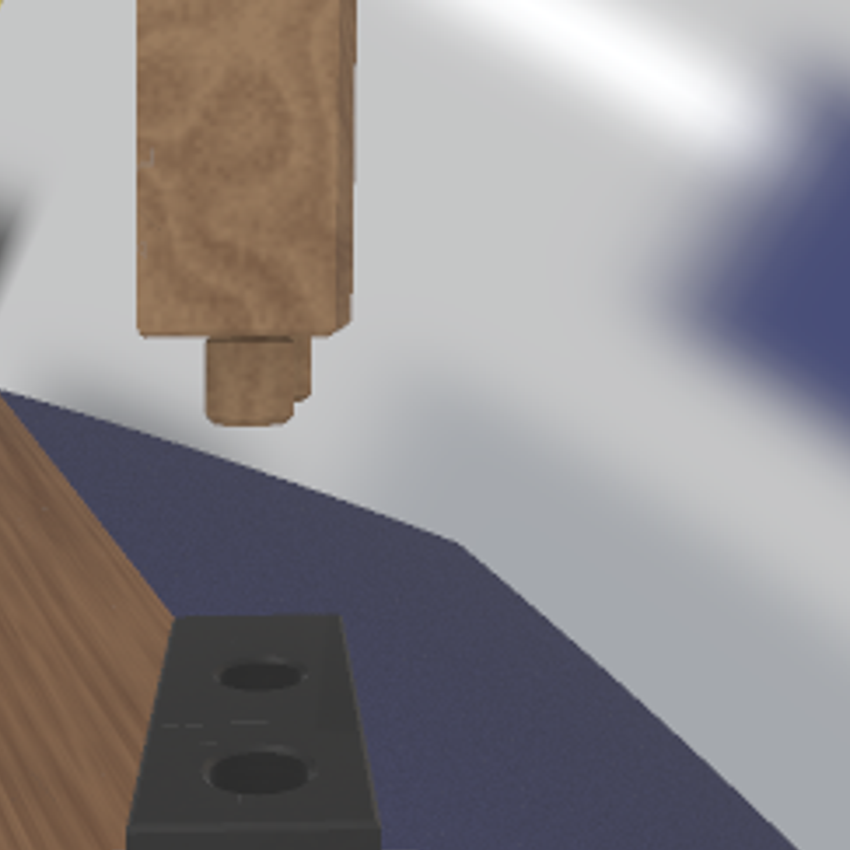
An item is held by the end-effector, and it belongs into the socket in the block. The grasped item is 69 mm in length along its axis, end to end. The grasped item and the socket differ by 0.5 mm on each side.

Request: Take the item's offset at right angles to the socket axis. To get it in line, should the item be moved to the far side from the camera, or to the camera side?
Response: To the camera side, 9.2 mm.

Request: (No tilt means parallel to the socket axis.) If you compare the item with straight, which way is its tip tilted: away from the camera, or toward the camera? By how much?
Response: Toward the camera, 3 degrees

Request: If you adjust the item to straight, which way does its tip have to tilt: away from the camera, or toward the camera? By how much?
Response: Away from the camera, 3 degrees
